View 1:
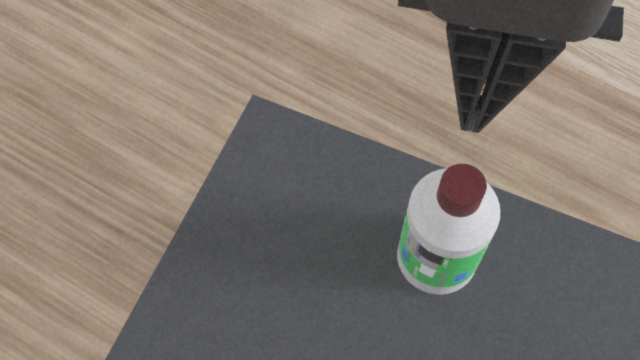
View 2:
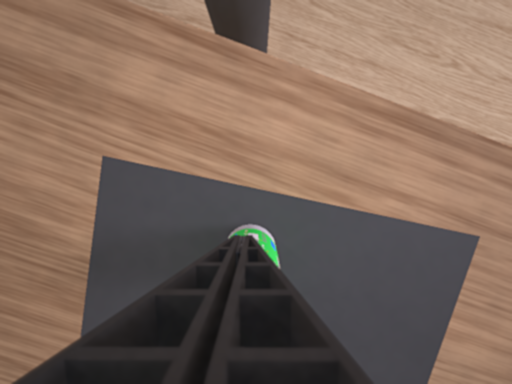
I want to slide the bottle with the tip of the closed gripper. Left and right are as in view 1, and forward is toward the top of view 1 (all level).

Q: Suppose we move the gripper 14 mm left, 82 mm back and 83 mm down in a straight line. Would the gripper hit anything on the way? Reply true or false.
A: true
